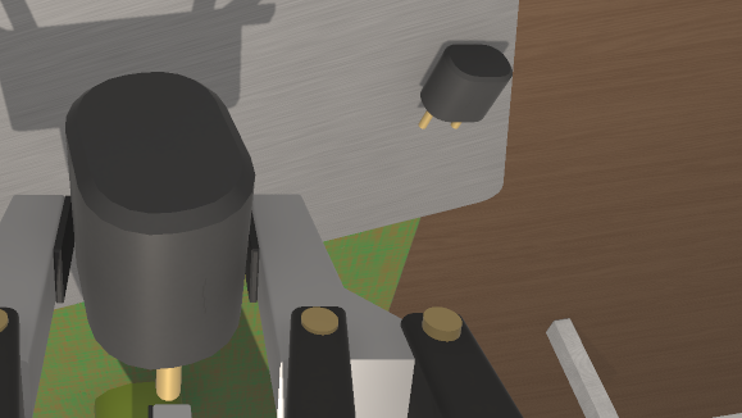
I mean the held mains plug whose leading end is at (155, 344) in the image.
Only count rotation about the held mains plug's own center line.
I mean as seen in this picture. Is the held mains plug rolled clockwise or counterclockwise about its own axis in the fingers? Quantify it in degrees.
14.0 degrees counterclockwise
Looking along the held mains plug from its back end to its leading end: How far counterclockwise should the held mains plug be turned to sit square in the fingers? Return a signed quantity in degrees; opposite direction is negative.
-14.0
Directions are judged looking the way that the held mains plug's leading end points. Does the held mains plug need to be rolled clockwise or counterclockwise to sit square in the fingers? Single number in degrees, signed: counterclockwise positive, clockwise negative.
-14.0
